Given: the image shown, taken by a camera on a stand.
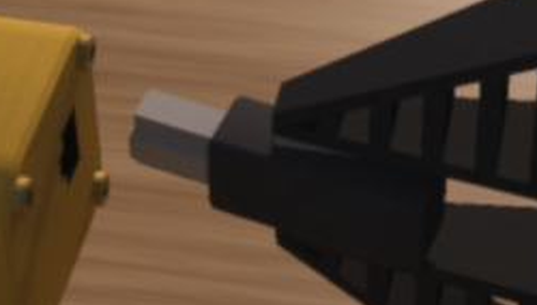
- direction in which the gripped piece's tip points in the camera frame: [-0.88, -0.23, 0.41]
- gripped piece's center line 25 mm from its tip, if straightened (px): (288, 147)
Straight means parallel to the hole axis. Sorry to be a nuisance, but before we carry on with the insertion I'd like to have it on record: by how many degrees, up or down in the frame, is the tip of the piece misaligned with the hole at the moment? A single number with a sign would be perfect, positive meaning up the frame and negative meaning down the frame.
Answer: +8°
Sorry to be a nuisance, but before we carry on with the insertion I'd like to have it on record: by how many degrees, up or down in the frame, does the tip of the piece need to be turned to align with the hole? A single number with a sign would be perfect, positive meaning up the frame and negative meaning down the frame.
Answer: -8°
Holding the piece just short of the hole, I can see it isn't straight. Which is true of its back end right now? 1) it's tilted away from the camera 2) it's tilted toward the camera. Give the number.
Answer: 2
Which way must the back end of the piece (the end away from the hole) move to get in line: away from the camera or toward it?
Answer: Away from the camera
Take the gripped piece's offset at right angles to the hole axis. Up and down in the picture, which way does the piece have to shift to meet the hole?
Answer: Down
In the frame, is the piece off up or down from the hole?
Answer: up
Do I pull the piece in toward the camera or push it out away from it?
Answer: Pull it in toward the camera, 14.6 mm.
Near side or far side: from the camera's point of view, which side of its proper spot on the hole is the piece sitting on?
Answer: Far side
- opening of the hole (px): (70, 146)
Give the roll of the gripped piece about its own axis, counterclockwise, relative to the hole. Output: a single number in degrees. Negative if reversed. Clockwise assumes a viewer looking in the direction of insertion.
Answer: +1
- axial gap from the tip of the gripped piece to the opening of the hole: 7.9 mm
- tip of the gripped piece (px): (142, 125)
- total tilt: 11 degrees
